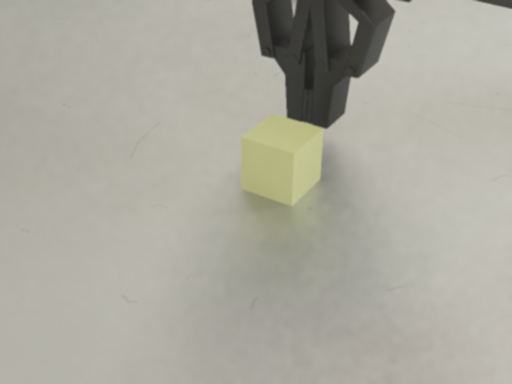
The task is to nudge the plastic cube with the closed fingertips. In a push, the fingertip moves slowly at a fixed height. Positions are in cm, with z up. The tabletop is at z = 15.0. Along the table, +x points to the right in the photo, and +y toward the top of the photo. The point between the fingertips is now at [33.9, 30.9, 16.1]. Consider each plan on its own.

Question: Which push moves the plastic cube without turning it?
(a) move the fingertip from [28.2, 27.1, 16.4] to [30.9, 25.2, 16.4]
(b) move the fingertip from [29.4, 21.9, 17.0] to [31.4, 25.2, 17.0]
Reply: (b)

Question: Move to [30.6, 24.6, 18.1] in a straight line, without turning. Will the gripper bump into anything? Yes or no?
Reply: Yes

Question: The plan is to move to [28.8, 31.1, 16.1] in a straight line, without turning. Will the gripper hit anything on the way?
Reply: No

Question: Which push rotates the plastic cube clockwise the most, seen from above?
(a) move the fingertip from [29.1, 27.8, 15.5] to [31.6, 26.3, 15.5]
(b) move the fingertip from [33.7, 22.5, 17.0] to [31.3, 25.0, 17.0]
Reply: (b)

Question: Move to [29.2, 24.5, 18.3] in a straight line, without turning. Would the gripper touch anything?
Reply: Yes.

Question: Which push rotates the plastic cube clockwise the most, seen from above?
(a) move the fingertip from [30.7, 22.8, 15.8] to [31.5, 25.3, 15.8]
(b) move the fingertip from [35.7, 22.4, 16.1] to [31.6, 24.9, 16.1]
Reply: (b)
